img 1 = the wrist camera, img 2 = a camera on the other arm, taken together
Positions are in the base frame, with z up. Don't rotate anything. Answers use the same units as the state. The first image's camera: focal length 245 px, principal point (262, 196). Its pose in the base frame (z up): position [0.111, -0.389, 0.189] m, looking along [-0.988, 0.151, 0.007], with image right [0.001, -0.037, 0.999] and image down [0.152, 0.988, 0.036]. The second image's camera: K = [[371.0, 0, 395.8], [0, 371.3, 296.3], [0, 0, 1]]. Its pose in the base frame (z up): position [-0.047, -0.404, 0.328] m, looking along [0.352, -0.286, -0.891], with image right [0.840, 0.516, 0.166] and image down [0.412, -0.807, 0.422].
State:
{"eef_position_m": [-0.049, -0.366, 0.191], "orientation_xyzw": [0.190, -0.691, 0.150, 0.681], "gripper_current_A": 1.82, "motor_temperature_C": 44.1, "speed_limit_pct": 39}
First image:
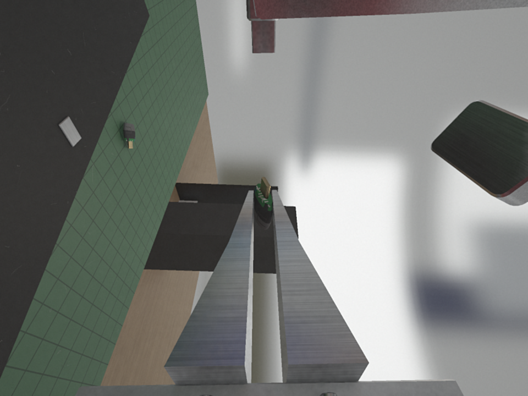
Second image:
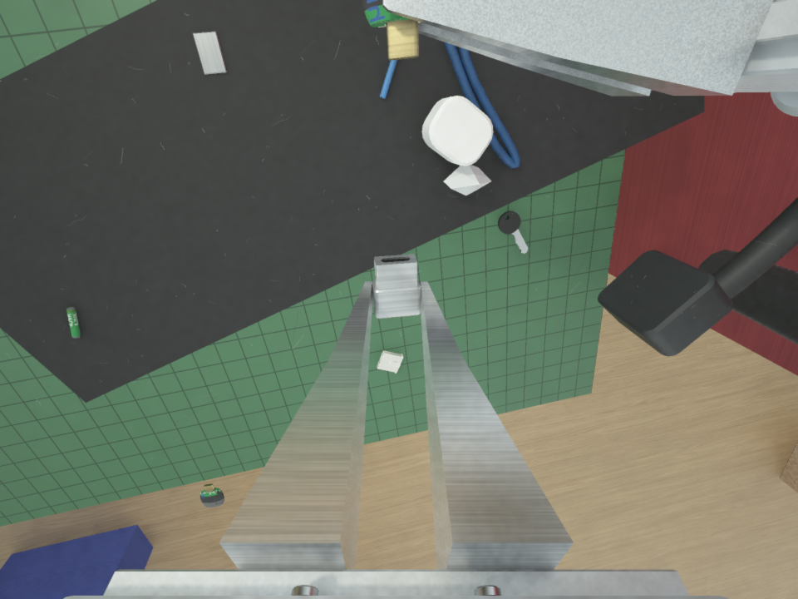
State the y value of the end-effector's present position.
-0.366

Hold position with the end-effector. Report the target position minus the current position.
[0.000, 0.000, 0.000]
